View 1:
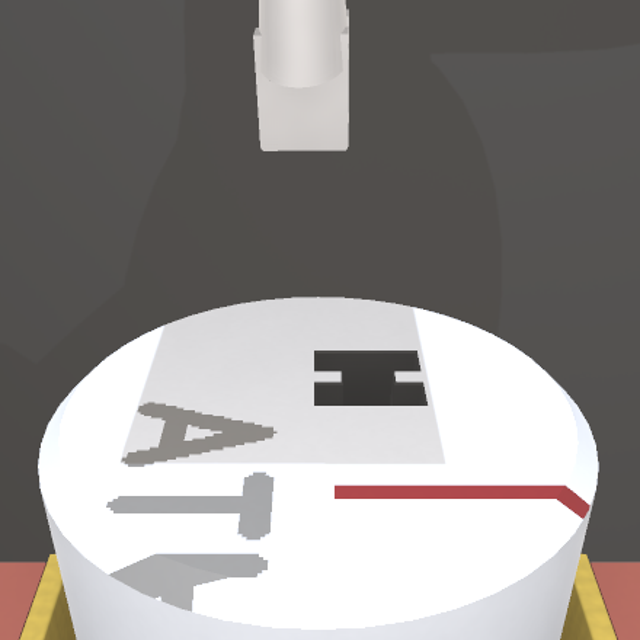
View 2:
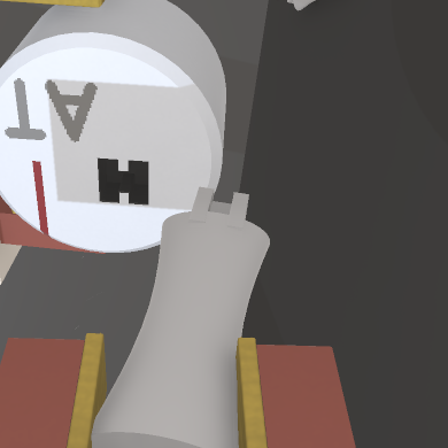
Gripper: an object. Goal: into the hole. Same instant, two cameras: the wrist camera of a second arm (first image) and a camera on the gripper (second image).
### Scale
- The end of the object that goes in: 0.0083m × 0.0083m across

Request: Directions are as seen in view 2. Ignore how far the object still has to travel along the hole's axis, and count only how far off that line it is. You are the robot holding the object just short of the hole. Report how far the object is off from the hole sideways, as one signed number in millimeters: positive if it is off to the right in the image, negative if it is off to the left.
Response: +18.3 mm
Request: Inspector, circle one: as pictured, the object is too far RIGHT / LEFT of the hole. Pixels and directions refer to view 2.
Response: Right
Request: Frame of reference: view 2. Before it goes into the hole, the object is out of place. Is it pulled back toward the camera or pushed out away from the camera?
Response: Pulled back
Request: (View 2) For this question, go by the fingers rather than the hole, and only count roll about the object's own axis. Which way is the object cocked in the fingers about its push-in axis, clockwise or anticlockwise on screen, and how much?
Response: clockwise, 2°
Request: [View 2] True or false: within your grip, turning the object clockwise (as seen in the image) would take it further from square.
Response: True
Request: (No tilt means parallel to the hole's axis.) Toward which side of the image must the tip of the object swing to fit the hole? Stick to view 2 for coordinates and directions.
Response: Left
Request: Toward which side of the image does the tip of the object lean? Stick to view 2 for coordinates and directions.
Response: Right
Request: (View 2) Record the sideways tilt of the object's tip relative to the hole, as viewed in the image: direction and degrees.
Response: Right, 6°
